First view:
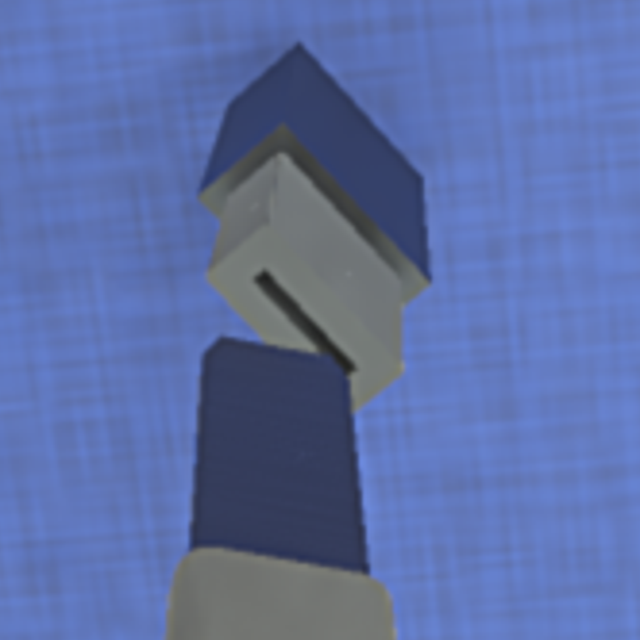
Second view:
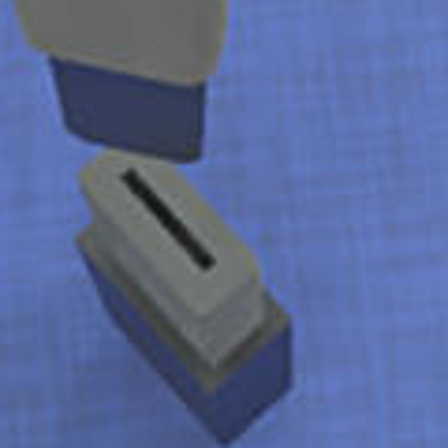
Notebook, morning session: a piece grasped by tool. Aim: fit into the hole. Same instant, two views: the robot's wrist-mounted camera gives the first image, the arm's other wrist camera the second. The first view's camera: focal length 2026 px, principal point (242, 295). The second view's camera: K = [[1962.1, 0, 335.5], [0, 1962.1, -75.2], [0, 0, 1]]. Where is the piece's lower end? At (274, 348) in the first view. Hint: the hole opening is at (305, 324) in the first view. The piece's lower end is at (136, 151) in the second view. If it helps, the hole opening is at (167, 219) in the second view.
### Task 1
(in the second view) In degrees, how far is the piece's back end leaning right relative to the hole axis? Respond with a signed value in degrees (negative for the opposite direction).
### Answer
3
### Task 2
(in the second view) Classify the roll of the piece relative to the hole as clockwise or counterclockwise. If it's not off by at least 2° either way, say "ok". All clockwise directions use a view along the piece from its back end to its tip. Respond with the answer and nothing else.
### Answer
Counterclockwise
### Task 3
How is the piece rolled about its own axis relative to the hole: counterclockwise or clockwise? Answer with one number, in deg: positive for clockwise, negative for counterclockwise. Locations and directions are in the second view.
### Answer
-36
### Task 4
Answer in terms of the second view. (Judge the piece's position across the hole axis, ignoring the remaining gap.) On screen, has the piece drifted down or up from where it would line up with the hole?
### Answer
Up
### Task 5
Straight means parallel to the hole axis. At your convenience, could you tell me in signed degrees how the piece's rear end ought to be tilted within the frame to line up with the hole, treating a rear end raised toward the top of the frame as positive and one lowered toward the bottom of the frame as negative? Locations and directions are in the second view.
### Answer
+4°
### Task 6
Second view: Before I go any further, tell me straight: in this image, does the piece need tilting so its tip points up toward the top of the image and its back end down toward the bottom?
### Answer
No
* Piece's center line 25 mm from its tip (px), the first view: (276, 427)
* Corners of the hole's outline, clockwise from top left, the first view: (251, 279), (265, 268), (358, 368), (345, 379)
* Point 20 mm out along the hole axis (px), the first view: (300, 371)
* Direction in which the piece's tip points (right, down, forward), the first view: [0.01, -0.37, 0.93]
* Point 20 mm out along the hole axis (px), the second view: (159, 186)
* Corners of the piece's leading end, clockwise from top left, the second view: (86, 137), (186, 159), (185, 165), (85, 143)
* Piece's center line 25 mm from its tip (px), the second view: (132, 112)
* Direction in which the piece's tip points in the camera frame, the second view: [-0.08, 0.32, 0.94]
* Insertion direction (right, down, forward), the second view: [-0.02, 0.38, 0.92]
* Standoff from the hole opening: 23.3 mm
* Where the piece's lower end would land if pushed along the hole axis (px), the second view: (147, 191)
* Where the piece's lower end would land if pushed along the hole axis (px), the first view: (282, 295)
